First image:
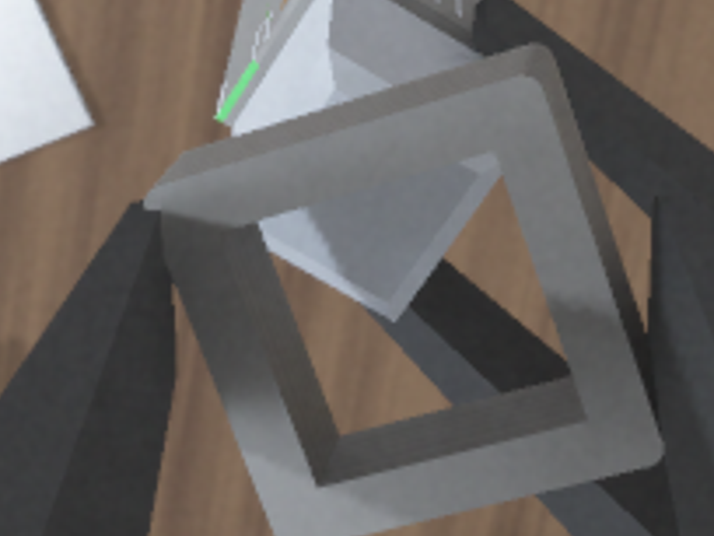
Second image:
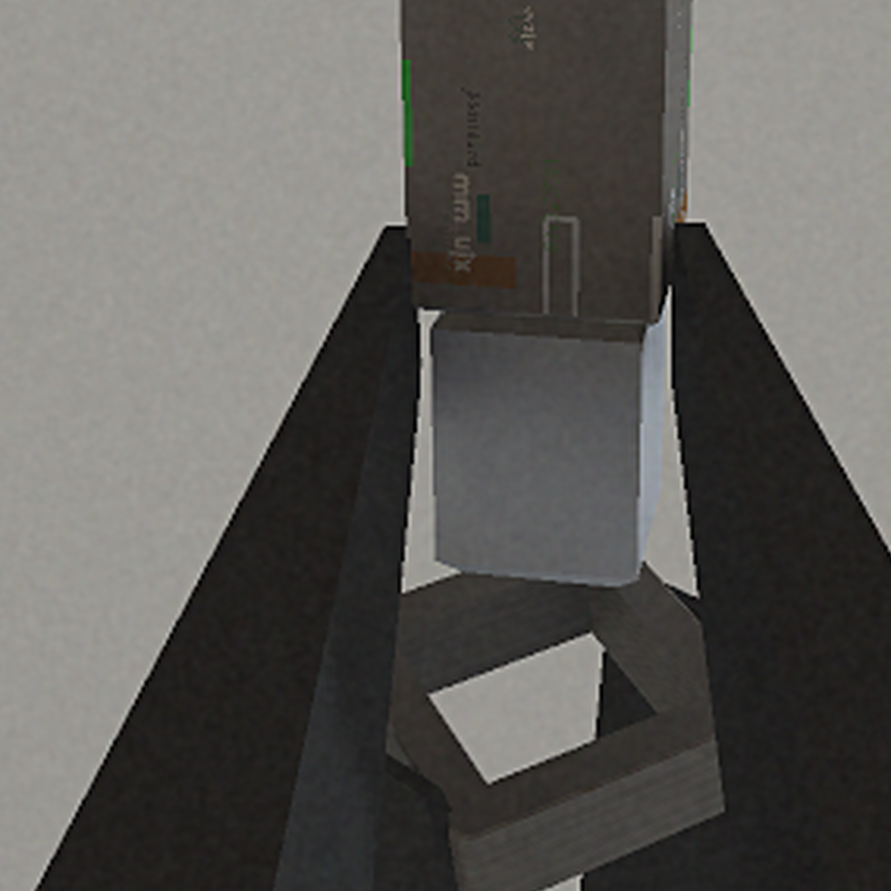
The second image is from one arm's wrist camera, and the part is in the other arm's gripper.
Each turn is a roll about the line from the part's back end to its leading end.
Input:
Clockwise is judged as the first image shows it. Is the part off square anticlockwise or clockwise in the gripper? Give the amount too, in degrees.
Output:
Anticlockwise, 19°
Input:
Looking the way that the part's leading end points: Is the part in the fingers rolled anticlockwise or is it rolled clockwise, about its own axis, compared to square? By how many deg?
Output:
Anticlockwise, 19°
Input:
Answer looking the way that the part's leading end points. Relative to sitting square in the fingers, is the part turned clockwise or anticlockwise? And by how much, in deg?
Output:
Anticlockwise, 19°
